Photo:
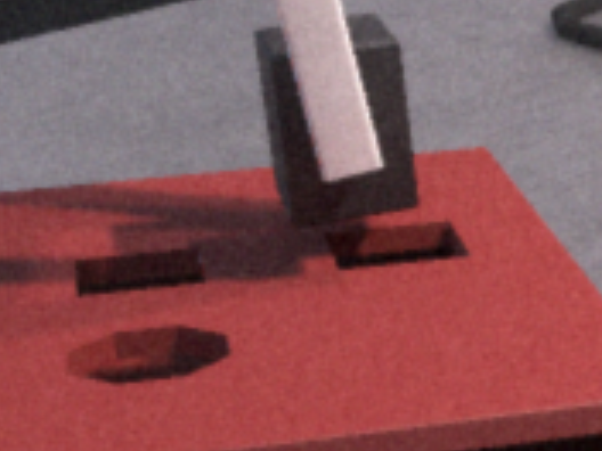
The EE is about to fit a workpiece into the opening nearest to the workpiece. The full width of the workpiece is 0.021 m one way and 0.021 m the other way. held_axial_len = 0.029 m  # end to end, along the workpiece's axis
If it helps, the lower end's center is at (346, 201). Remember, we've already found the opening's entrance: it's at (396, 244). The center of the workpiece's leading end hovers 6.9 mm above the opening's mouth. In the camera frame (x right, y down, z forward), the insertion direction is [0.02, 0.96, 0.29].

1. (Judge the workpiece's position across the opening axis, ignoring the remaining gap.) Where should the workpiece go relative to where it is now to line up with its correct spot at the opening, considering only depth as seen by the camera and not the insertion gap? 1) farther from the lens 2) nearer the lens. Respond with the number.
2
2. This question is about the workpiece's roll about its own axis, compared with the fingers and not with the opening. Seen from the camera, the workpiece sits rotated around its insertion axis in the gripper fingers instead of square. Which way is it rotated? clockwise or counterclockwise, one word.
counterclockwise
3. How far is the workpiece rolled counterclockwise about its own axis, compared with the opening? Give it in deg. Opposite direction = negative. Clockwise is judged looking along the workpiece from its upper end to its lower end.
+2
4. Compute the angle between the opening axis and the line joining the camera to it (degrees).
73
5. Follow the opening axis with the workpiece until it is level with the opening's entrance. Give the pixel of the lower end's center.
(349, 240)
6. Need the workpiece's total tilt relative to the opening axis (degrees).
4
